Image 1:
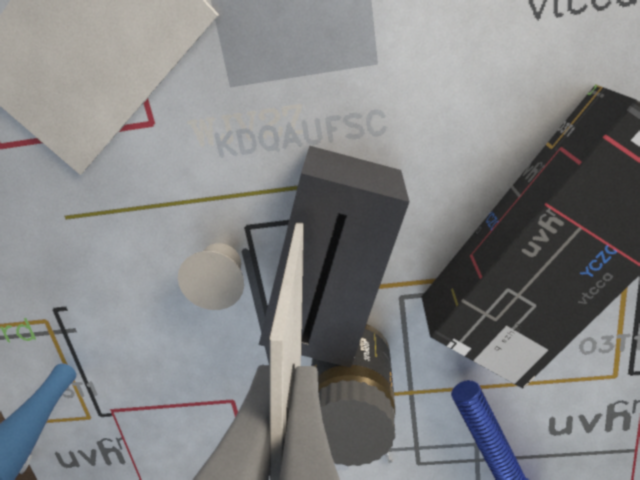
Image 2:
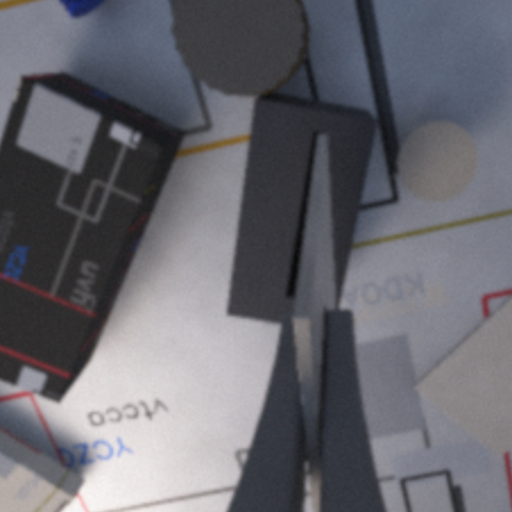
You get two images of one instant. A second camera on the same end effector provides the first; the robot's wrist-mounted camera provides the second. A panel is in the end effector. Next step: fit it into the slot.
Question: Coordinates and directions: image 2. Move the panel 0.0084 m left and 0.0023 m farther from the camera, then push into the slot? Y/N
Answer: No. Swing the panel's back end 10° closer to the camera, pivoting on its tip. Roll it 13° clockwise, as seen from its back end. Then make that move, and slide it straight in.
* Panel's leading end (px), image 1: (298, 300)
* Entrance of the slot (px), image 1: (322, 282)
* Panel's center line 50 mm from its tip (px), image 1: (290, 363)
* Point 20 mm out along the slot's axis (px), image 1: (319, 309)
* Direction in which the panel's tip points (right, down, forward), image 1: [0.01, -0.28, 0.96]
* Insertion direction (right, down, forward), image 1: [0.06, -0.44, 0.90]
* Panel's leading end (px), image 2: (327, 223)
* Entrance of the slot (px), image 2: (303, 218)
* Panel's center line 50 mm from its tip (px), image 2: (322, 308)
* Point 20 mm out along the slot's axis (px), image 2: (301, 236)
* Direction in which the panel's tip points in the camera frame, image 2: [0.02, -0.49, 0.87]
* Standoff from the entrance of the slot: 0.0120 m
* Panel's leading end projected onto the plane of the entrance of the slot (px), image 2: (327, 213)
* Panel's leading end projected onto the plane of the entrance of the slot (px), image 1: (301, 285)
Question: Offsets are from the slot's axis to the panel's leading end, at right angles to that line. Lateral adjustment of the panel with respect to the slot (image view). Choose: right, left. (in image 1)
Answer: Right
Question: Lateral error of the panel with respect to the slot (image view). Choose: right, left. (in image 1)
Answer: Left
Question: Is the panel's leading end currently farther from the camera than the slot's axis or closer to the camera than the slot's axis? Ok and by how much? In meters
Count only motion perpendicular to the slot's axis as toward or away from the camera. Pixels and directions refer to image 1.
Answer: Farther, 0.0025 m
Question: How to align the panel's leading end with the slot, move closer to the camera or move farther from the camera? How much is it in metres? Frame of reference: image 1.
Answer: Closer, 0.0025 m
